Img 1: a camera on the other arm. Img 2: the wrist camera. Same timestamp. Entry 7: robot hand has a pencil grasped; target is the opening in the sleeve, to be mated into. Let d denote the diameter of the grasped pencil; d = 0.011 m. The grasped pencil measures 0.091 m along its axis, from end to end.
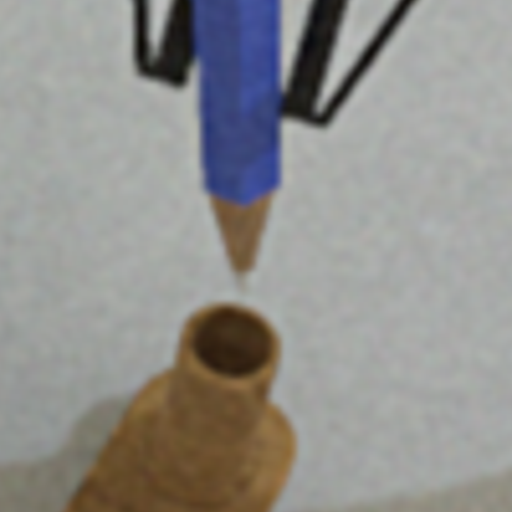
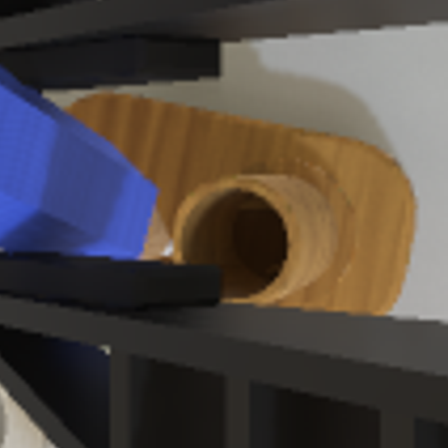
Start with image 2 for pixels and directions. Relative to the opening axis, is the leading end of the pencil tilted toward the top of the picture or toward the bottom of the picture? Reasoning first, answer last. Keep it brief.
Leading end at (167, 249)
30 mm back along its center line: (70, 198)
If it were straight, that would be at (68, 268)
The difference has a component of 70.2 px toward the top of the picture
At about 13.36 px/mm, that's 70.2 / 13.36 = 5.3 mm
Its tail end leans asin(5.3 / 30) = 10° that way, so its leading end points toward the bottom of the picture
=> Down
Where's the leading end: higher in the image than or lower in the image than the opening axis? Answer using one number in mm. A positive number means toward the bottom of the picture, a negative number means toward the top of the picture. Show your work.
Leading end at (167, 249), opening at (233, 243)
Gap along the axis ≈ 16.0 mm
Pushed straight in, it lands at (205, 241)
Its miss has a component of 1.8 px toward the top of the picture
Scale that way ≈ 9.65 px/mm
Offset = 1.8 / 9.65 = 0.2 mm
=> -0.2
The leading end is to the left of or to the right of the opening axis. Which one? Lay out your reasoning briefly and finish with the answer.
Leading end at (167, 249), opening at (233, 243)
Gap along the axis ≈ 16.0 mm
Pushed straight in, it lands at (205, 241)
Its miss has a component of 28.2 px to the left
Scale that way ≈ 9.38 px/mm
Offset = 28.2 / 9.38 = 3.0 mm
=> Left
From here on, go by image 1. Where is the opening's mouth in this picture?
(231, 342)
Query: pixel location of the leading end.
(243, 292)
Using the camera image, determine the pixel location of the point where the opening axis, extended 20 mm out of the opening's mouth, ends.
(255, 257)
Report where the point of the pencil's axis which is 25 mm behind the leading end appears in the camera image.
(240, 166)
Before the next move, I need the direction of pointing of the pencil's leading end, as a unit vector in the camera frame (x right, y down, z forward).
[0.14, 0.66, 0.74]
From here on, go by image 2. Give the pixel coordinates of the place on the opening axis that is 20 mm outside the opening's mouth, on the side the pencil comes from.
(188, 253)
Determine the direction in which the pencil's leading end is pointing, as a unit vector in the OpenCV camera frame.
[0.31, 0.17, 0.94]
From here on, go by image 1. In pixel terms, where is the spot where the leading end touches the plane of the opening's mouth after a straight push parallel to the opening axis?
(224, 359)
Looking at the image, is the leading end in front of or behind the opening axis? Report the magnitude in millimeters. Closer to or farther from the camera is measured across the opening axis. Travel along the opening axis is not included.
3.0 mm in front
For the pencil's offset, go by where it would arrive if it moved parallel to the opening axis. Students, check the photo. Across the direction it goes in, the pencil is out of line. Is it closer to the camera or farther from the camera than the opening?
Closer
